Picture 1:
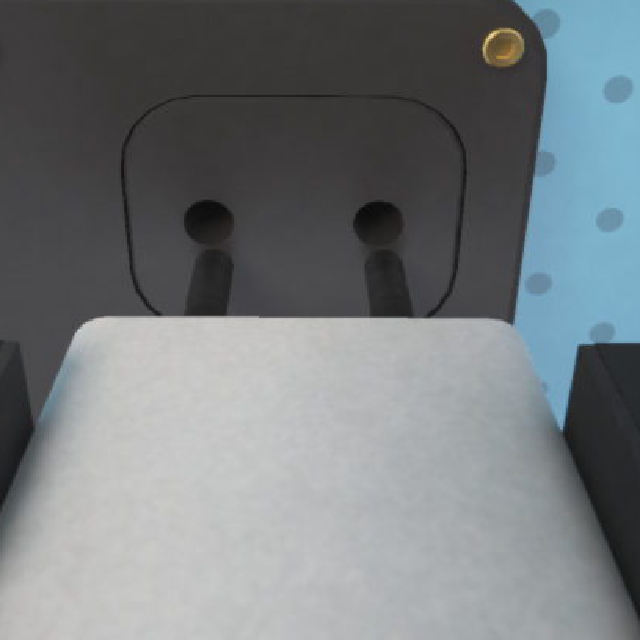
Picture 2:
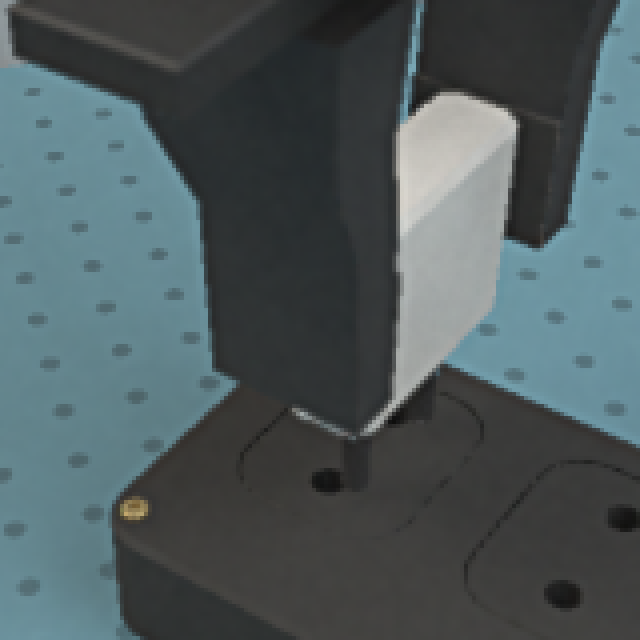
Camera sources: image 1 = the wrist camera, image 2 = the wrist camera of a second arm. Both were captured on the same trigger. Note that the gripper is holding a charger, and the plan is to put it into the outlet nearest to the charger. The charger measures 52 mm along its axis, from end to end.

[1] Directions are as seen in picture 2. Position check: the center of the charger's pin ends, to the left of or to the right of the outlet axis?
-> right

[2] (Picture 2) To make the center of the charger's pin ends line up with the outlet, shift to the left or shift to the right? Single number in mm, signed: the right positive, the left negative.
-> -4.1

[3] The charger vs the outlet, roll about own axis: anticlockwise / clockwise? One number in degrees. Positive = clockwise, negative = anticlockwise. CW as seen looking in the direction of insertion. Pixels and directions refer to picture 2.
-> 0

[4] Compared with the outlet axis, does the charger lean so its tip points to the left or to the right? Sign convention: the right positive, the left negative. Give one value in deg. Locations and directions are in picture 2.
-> 0

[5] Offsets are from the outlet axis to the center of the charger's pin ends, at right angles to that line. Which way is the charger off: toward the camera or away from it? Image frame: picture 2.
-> Toward the camera, 1.7 mm.

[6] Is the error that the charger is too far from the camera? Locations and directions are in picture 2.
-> No
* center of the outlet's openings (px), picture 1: [293, 223]
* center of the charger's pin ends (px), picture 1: [298, 264]
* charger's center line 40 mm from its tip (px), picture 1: [297, 570]
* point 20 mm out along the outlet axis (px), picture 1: [291, 329]
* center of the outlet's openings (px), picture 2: [361, 447]
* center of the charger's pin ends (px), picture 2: [387, 449]
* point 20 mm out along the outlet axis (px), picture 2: [367, 350]
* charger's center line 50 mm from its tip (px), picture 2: [407, 179]
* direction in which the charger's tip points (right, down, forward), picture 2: [0.03, 0.68, 0.73]
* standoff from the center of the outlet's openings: 1.4 mm
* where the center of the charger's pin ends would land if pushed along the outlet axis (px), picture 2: [387, 455]
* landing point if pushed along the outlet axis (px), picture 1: [298, 257]
